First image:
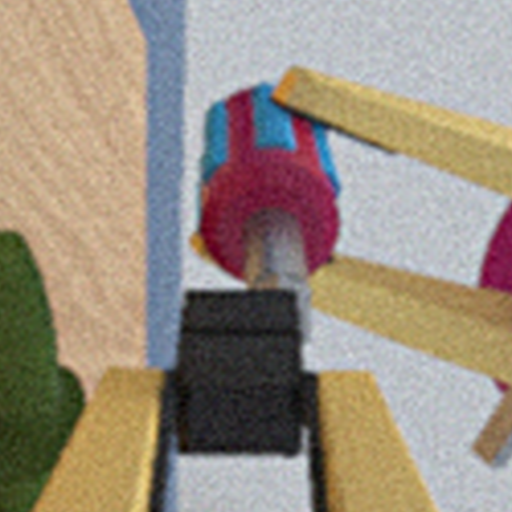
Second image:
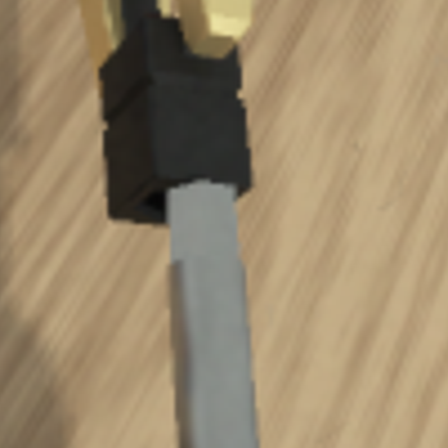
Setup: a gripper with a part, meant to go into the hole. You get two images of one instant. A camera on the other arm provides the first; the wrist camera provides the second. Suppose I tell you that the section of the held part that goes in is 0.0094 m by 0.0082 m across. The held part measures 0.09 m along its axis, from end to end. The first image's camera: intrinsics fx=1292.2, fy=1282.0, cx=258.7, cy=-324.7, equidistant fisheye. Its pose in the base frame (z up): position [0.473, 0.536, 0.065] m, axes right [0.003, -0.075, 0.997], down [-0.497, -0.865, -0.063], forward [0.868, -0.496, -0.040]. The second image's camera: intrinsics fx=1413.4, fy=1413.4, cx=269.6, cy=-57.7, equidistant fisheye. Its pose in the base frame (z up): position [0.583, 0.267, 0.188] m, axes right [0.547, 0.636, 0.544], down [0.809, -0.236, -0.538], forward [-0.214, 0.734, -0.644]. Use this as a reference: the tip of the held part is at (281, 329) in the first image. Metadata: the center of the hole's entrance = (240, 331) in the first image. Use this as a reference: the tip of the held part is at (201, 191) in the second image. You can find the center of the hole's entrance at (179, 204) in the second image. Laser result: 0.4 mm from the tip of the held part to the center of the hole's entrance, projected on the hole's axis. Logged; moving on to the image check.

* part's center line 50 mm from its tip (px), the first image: (268, 204)
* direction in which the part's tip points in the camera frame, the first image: [0.03, -0.05, -1.00]
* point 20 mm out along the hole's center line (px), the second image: (193, 356)
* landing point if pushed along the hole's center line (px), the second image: (200, 188)
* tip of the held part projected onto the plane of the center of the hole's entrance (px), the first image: (281, 331)
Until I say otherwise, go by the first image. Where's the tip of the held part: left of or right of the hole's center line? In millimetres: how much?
right, 6 mm
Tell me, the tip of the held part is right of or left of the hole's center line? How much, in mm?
right, 6 mm
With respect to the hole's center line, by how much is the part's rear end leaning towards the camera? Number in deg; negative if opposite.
-1.0
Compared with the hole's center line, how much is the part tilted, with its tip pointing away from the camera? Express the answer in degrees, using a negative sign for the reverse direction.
-1.0
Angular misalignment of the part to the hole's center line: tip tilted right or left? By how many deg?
right, 1.3°
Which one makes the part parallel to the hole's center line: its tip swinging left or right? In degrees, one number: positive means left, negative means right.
1.3
